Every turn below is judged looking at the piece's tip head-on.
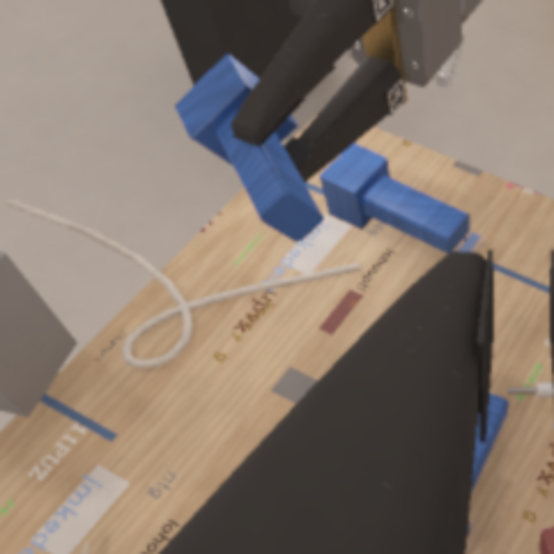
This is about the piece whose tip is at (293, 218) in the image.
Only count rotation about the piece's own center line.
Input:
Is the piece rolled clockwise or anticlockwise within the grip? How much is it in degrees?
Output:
Anticlockwise, 29°
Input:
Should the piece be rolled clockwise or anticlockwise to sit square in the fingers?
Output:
Clockwise
